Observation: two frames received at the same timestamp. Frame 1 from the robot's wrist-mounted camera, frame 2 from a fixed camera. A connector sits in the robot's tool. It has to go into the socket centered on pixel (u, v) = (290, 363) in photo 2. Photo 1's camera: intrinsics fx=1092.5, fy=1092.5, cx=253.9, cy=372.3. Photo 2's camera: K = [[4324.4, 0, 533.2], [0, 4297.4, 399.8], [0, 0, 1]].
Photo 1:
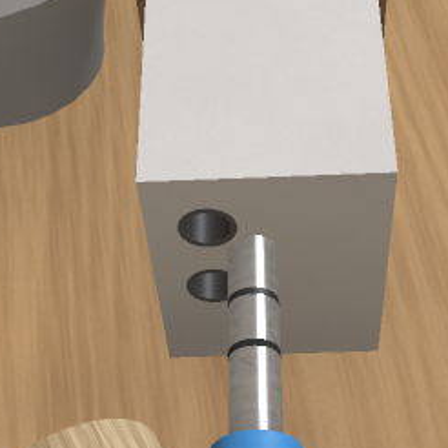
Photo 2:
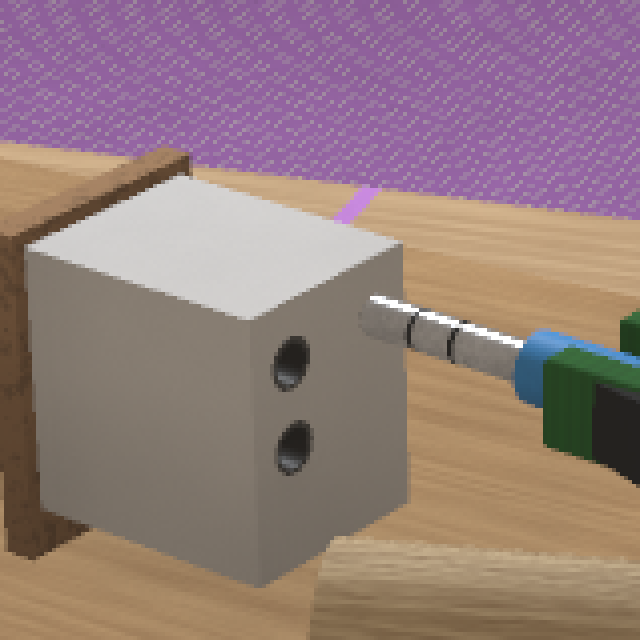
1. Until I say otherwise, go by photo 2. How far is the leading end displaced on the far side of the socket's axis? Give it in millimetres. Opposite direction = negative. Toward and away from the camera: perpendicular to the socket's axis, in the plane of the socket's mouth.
+1.2
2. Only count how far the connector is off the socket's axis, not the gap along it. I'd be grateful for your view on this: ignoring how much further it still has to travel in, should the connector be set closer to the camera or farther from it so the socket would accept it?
closer
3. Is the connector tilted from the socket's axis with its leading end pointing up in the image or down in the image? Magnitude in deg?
0 degrees
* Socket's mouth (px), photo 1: (207, 228)
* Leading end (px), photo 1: (252, 244)
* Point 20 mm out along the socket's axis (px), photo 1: (206, 348)
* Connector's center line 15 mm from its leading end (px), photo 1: (254, 342)
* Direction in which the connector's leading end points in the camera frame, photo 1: [-0.02, -0.85, 0.52]
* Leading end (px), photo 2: (370, 313)
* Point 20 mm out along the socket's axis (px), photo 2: (399, 398)
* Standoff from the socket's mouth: 9.7 mm
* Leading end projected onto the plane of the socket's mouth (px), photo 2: (318, 297)
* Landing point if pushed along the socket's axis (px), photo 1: (251, 187)
